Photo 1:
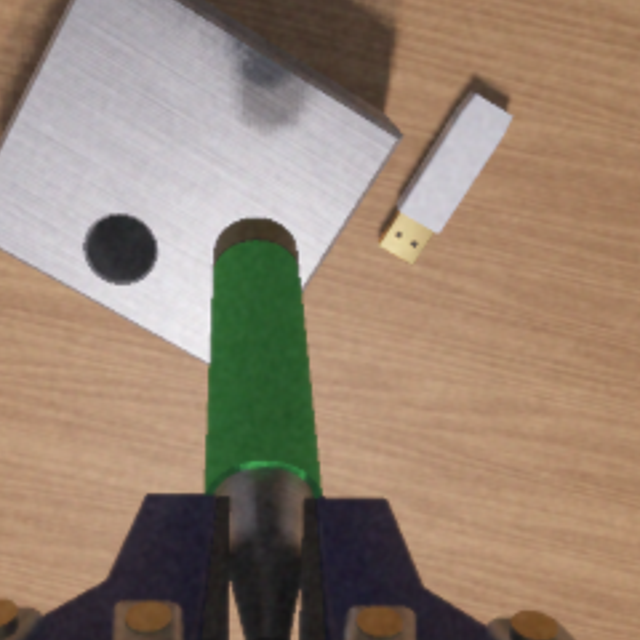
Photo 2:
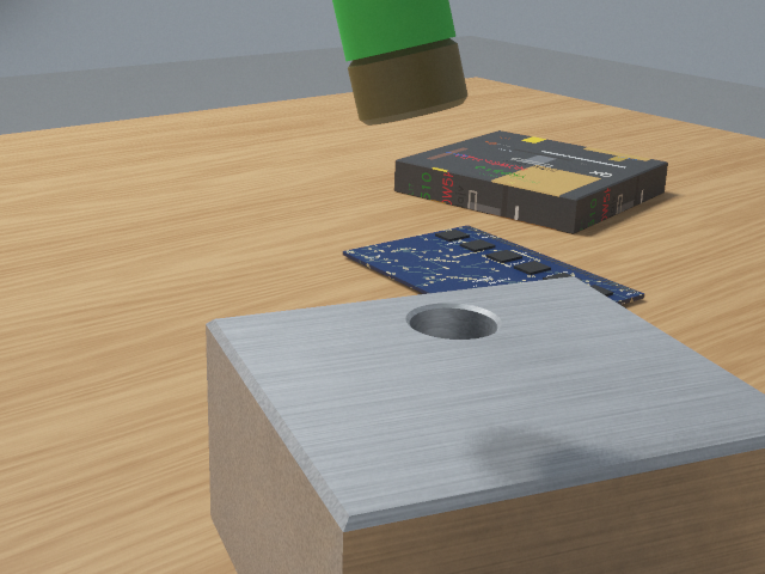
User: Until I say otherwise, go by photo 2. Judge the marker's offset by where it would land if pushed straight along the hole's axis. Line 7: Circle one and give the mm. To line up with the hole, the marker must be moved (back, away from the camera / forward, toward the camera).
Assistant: Back, away from the camera, 36 mm

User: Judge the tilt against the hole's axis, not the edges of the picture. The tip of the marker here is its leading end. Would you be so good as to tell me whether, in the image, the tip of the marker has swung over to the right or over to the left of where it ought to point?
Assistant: It has swung 15° over to the right.

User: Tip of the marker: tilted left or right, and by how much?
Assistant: Right by 15°

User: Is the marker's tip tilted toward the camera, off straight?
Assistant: Yes.

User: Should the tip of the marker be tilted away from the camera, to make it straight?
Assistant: Yes

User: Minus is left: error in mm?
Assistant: -8 mm

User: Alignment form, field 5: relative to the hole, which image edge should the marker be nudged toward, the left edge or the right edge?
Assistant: Right edge
